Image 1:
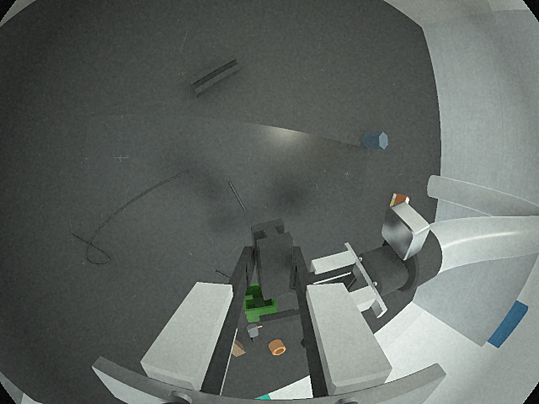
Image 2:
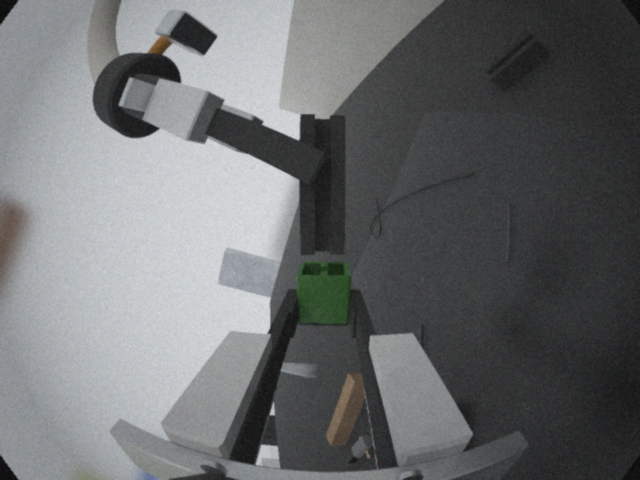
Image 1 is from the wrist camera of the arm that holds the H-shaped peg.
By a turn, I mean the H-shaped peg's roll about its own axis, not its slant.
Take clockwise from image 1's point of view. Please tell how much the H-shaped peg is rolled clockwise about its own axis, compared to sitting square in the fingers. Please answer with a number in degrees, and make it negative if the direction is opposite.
-20
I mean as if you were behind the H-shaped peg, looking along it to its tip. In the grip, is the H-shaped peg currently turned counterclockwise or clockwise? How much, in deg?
Counterclockwise, 20°
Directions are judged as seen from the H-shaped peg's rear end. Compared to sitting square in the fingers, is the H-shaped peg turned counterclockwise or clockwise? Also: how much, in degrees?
Counterclockwise, 20°
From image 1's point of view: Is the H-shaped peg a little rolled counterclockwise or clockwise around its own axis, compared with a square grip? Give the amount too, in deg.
Counterclockwise, 20°
